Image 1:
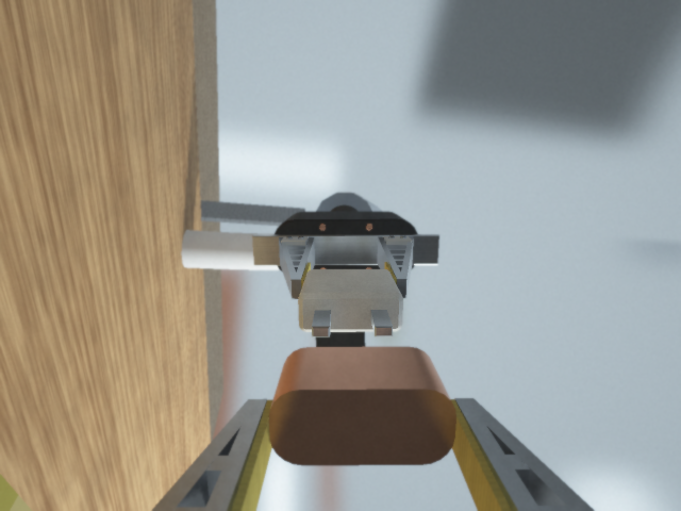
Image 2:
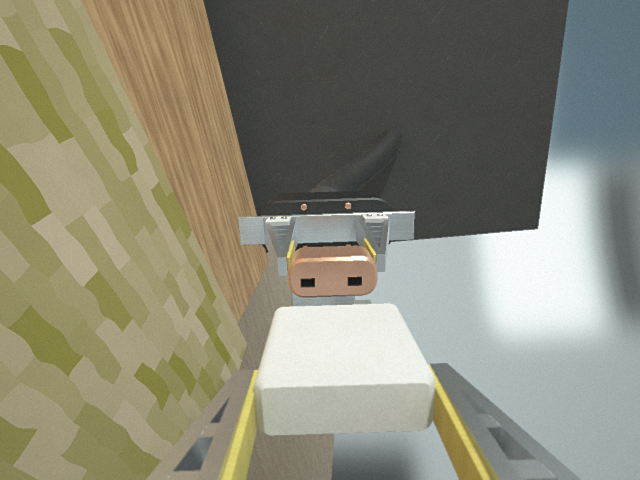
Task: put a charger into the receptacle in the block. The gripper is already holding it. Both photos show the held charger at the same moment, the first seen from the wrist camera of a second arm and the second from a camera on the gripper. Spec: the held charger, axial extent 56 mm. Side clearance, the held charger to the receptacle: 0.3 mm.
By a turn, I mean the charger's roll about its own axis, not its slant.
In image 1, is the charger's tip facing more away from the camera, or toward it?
toward
